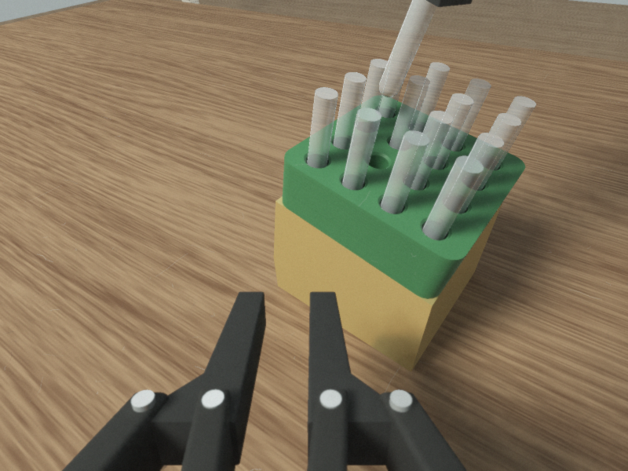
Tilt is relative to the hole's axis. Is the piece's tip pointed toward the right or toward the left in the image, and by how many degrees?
Toward the left, 8°
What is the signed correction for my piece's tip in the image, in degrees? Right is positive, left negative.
8°
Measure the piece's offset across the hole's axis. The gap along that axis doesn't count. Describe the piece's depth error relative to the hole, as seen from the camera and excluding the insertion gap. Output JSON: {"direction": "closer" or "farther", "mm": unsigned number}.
{"direction": "farther", "mm": 10.3}
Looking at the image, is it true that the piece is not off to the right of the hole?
Yes
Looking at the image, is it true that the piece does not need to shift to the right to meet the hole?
No
